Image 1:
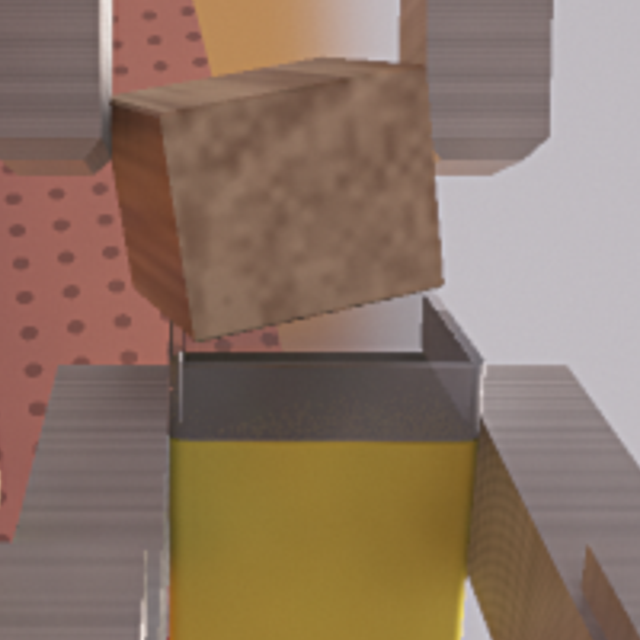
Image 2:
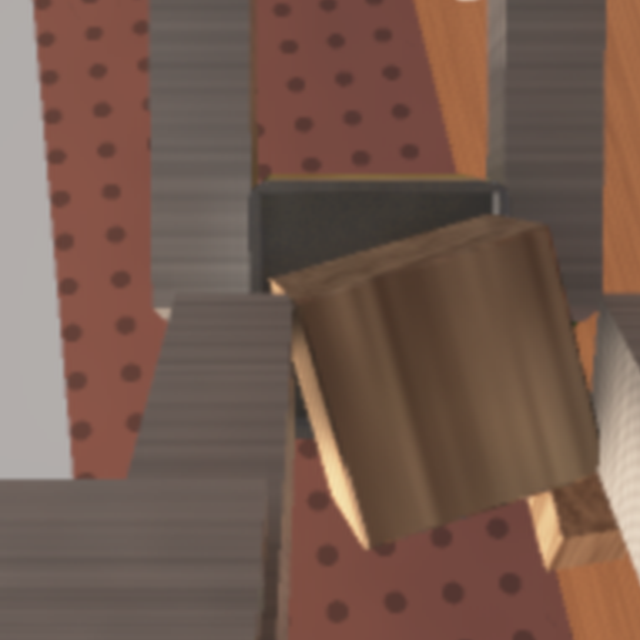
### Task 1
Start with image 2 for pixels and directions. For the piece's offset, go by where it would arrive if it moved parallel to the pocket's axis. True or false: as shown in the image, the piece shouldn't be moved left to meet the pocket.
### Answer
False
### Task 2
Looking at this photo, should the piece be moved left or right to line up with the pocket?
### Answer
It should be moved left.
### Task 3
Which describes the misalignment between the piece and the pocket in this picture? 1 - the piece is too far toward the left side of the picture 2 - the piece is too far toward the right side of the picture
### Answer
2
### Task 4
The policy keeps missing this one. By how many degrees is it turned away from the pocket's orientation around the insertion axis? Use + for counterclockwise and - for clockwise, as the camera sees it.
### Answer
16°
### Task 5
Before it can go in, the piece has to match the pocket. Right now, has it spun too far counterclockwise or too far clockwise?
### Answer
counterclockwise
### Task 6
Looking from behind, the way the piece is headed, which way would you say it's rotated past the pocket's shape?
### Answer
Counterclockwise.
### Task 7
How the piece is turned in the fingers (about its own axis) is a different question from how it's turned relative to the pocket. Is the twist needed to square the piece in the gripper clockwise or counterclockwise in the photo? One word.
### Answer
clockwise
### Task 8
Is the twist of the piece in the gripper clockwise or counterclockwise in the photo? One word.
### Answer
counterclockwise
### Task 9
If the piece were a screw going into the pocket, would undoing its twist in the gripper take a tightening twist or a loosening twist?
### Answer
It would take a tightening twist of 16 degrees.
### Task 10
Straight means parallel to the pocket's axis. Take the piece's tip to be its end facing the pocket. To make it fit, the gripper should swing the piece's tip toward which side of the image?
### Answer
Right
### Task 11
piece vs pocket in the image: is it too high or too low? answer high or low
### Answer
low
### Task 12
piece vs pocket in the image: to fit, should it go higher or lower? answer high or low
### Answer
high
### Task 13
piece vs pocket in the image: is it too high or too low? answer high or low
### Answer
low
